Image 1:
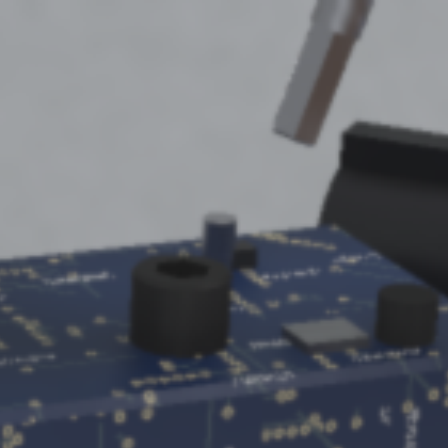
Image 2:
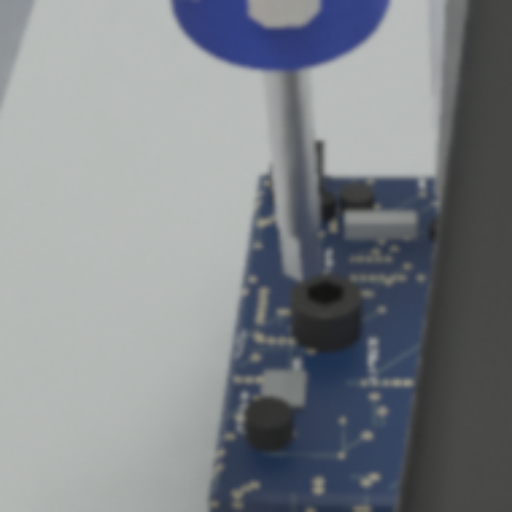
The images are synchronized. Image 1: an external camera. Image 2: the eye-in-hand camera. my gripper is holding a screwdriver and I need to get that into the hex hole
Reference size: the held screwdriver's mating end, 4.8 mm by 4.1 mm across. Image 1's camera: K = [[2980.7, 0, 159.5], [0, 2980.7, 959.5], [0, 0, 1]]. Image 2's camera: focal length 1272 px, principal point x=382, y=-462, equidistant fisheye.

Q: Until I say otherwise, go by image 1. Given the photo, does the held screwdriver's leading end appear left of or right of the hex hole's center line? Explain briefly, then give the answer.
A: Bottom at x=292, y=138, hex hole at x=182, y=269
Gap along the axis ≈ 11.8 mm
Pushed straight in, it lands at x=283, y=266
Its miss has a component of 100.8 px right
Scale that way ≈ 10.95 px/mm
Offset = 100.8 / 10.95 = 9.2 mm
=> right
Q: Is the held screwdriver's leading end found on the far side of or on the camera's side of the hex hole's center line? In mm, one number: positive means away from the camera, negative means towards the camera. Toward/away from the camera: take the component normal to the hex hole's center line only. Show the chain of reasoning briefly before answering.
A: Image 1: bottom at x=292, y=138, hex hole at x=182, y=269
Image 2: bottom at x=302, y=266, hex hole at x=325, y=293
Let g be the gap along the axis, d the offset away from image 1's camera, and s the offset to the right in image 1
s ≈ 9.2 mm
In image 1 it looks 11.9 mm out along the axis: 0.95 g + 0.32 d - 0.01 s = 11.9
In image 2 it looks -2.6 mm across the axis (right is positive): 0.86 d - 0.51 s = -2.6
Solving: g = 11.8 mm, d = 2.4 mm
=> 2.4
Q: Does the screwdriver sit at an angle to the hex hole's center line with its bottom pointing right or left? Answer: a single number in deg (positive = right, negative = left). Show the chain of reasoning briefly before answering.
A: Bottom at x=292, y=138
10 mm back along its center line: x=334, y=29
If it were straight, that would be at x=300, y=24
The difference has a component of 34.9 px right
At about 11.36 px/mm, that's 34.9 / 11.36 = 3.1 mm
Its tail end leans asin(3.1 / 10) = 18° that way, so its bottom points left
=> -18
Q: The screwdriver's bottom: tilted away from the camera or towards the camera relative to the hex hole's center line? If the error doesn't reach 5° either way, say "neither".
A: towards
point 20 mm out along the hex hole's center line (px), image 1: x=194, y=46
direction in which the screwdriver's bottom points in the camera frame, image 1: [-0.36, 0.86, 0.36]
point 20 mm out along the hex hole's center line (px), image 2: x=323, y=169
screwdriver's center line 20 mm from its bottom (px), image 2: x=294, y=170
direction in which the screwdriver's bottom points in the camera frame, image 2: [0.00, 0.90, 0.43]
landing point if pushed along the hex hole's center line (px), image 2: x=305, y=338
